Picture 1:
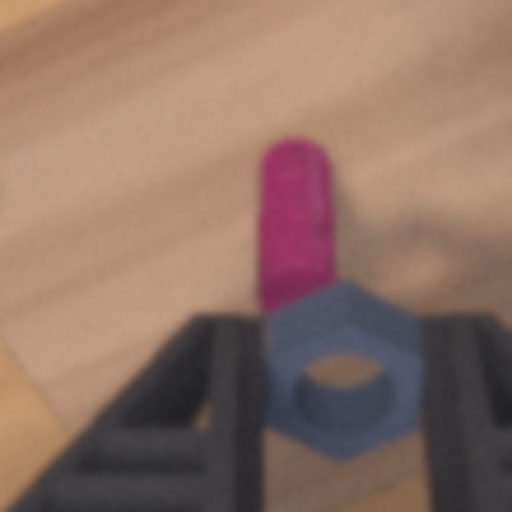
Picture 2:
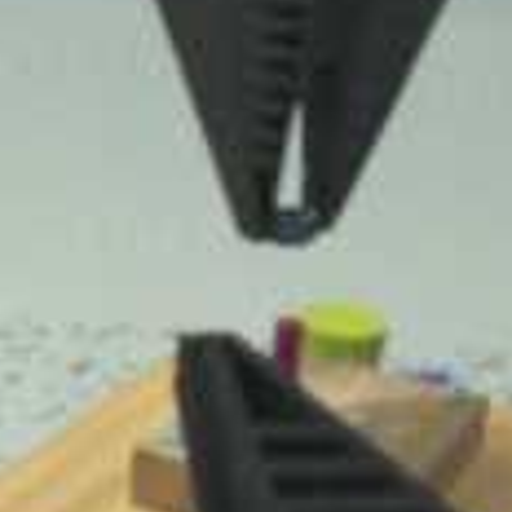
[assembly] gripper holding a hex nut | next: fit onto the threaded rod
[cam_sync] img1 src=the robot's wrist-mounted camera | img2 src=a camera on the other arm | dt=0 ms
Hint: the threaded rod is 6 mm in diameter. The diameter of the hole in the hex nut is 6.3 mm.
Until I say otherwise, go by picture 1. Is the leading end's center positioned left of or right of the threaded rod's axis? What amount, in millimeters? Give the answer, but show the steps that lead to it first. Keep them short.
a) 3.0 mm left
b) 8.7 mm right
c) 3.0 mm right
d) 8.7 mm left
Leading end at (341, 346), threaded rod at (296, 295)
Gap along the axis ≈ 14.1 mm
Pushed straight on, it lands at (336, 227)
Its miss has a component of 42.3 px right
Scale that way ≈ 14.09 px/mm
Offset = 42.3 / 14.09 = 3.0 mm
So: c
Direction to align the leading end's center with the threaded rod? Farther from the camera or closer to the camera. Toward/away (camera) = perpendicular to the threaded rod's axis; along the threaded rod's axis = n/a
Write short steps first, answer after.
Picture 1: leading end at (341, 346), threaded rod at (296, 295)
Picture 2: leading end at (288, 238), threaded rod at (289, 321)
Let g be the gap along the axis, d the offset away from picture 1's camera, and s the offset to the right in picture 1
s ≈ 3.0 mm
In picture 1 it looks 3.3 mm out along the axis: 0.57 g + 0.82 d - 0.01 s = 3.3
In picture 2 it looks 15.4 mm out along the axis: 0.94 g - 0.26 d + 0.24 s = 15.4
Solving: g = 14.0 mm, d = -5.7 mm
So: farther
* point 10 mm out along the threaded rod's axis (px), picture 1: (297, 380)
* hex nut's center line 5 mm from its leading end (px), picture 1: (343, 393)
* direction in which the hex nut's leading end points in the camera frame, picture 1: [0.00, -0.51, 0.86]
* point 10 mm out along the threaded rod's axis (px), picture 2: (294, 271)
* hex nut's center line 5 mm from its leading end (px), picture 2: (290, 213)
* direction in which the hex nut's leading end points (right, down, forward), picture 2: [-0.02, 0.96, 0.29]
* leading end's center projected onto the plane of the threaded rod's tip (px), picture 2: (281, 309)
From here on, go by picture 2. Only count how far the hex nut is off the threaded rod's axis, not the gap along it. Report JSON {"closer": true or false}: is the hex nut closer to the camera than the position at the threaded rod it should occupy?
{"closer": false}
